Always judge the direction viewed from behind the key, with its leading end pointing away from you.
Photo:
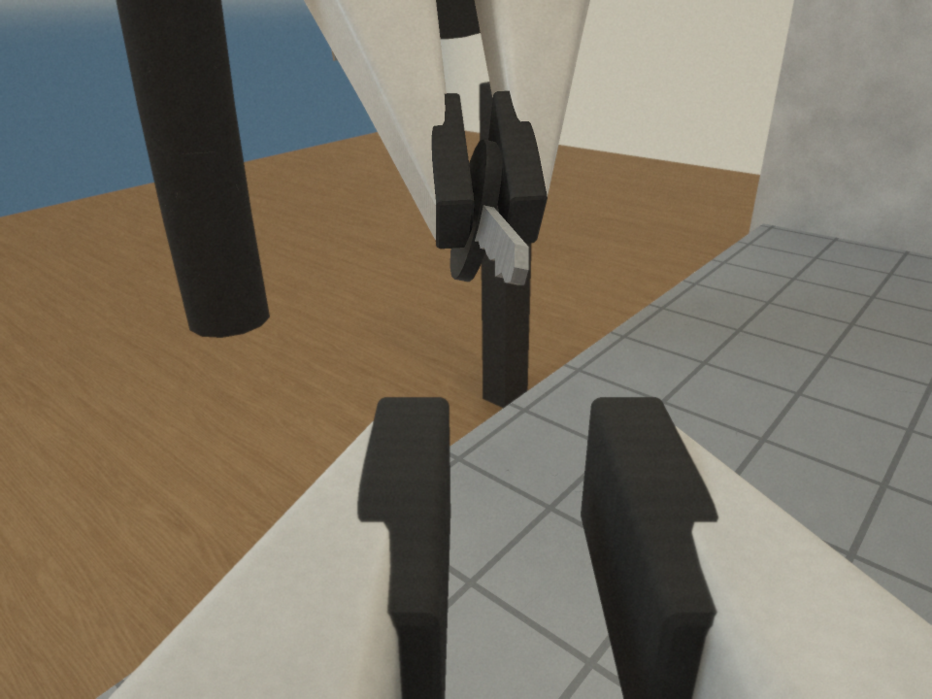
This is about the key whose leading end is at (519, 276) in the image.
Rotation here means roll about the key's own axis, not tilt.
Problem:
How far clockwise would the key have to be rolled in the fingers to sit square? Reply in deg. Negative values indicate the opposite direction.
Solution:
15
